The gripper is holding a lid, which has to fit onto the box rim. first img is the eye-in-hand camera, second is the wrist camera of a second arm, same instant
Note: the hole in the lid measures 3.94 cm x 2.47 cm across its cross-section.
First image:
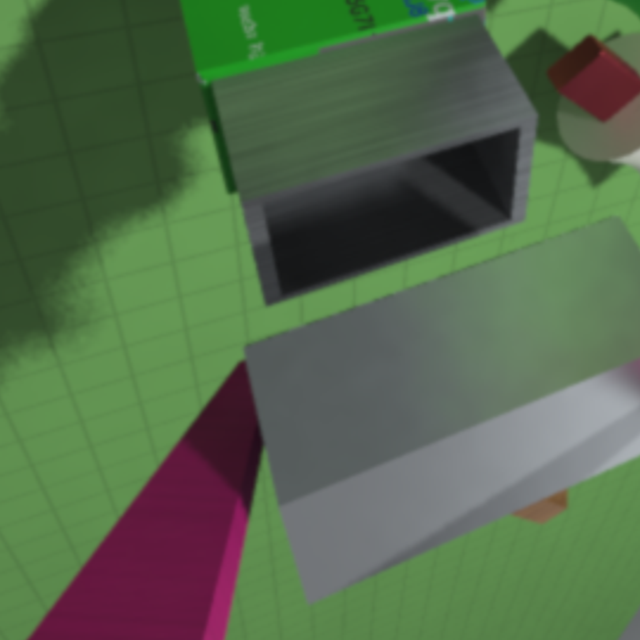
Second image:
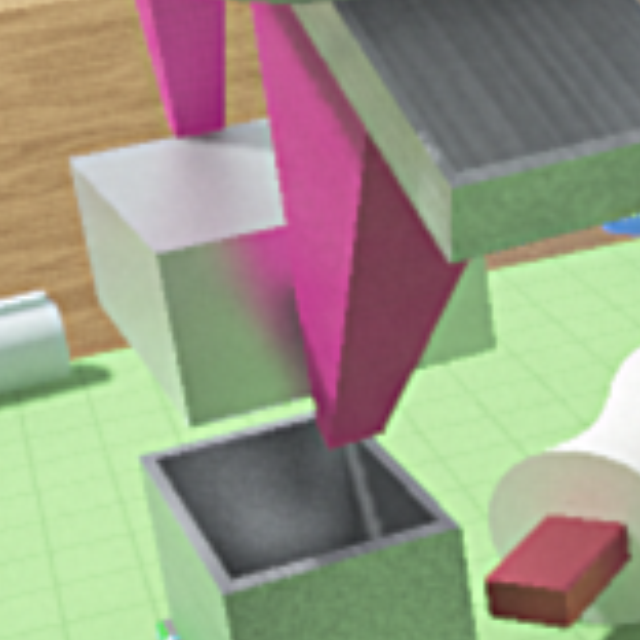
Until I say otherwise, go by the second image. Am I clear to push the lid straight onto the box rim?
No. Shift the lid 0.22 cm left. Then slide it straight on.

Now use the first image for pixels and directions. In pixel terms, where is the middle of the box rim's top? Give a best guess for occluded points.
[399, 212]

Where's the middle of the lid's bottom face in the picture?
[442, 340]

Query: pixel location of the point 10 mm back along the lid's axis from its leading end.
[473, 419]

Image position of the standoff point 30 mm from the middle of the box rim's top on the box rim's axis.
[486, 431]

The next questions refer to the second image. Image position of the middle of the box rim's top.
[288, 488]

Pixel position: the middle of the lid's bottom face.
[282, 325]

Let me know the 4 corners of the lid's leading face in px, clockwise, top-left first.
[99, 303], [352, 245], [497, 351], [190, 430]

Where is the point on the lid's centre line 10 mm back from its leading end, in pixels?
[265, 230]

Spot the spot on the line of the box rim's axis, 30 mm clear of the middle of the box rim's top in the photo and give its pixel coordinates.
[240, 210]

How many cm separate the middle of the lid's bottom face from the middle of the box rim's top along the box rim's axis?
1.76 cm

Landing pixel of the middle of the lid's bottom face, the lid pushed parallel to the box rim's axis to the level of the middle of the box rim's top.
[309, 484]

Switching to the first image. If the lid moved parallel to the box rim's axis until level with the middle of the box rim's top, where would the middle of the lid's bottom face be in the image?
[396, 223]

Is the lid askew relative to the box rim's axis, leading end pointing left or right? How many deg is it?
1° left
